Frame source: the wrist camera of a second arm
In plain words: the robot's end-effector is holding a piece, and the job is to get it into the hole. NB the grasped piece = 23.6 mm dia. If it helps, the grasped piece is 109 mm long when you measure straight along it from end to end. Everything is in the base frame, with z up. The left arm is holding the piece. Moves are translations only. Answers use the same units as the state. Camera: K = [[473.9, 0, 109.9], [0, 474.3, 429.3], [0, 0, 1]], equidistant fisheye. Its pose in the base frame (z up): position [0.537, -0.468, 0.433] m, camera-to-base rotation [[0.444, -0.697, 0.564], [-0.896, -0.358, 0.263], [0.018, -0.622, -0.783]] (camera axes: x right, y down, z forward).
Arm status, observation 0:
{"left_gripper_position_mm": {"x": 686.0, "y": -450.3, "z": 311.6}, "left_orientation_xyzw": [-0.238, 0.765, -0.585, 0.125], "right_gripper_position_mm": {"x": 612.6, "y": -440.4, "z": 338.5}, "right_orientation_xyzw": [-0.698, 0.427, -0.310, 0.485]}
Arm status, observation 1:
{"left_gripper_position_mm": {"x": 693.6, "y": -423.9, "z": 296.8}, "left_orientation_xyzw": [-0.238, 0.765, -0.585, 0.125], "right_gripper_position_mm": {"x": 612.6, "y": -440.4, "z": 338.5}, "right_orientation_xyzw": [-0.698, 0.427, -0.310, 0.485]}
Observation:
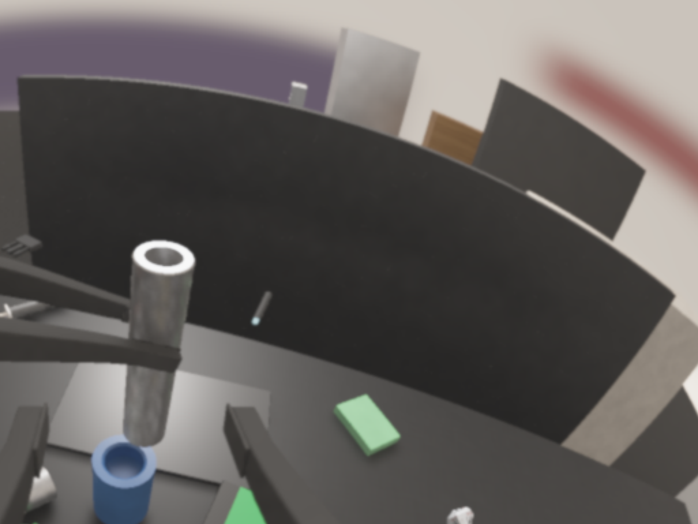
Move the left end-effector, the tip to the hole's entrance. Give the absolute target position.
{"x": 691.1, "y": -414.7, "z": 264.9}
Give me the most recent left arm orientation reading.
[-0.238, 0.765, -0.585, 0.125]
